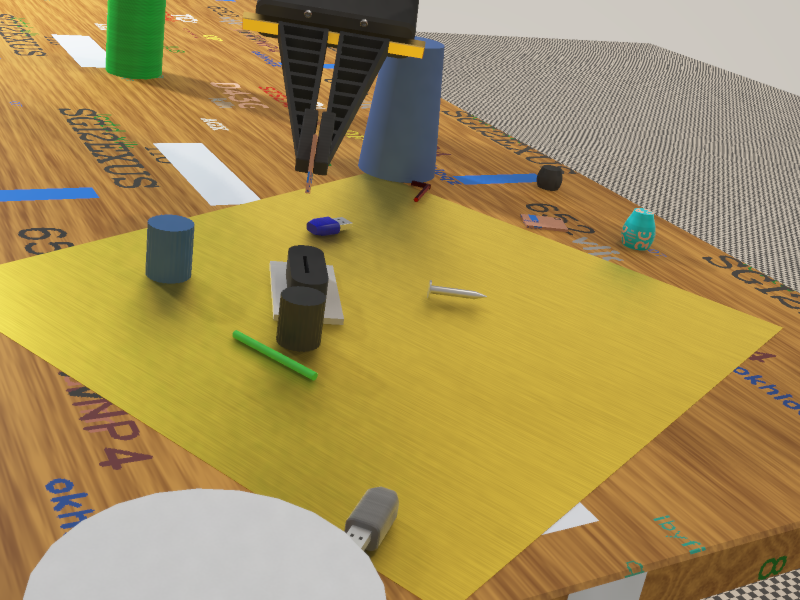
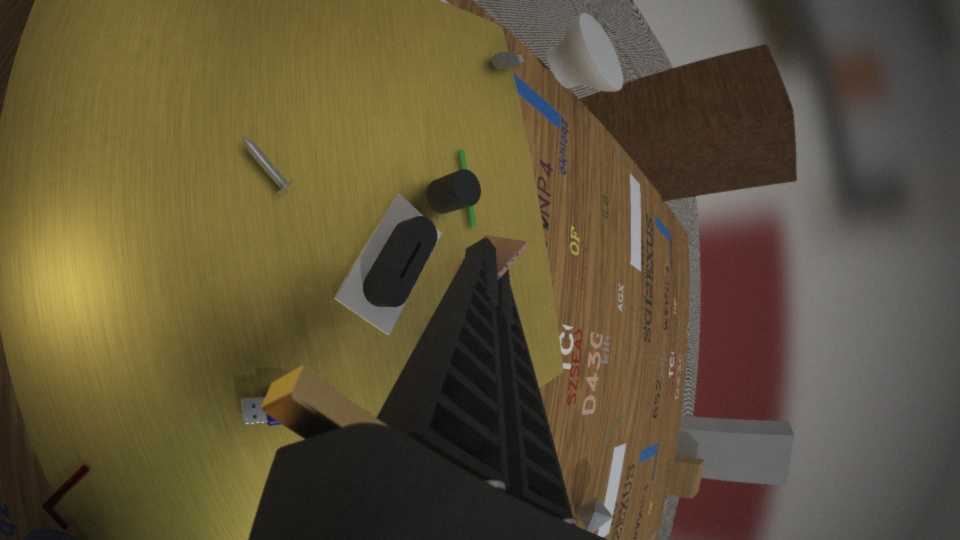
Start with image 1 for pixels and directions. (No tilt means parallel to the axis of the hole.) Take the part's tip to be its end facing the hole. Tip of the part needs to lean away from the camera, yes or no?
Yes
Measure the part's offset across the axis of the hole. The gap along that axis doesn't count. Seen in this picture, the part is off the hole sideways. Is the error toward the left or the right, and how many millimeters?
Toward the left, 3.7 mm
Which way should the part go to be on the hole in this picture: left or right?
right
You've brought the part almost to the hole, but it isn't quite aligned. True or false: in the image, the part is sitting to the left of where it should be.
True
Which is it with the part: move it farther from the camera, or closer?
Move it farther from the camera, 1.2 mm.
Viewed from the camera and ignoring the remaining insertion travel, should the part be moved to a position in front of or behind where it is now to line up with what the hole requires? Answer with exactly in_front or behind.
behind
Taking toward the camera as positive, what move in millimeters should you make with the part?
-1.2 mm
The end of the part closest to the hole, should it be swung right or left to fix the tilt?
It should be swung right.
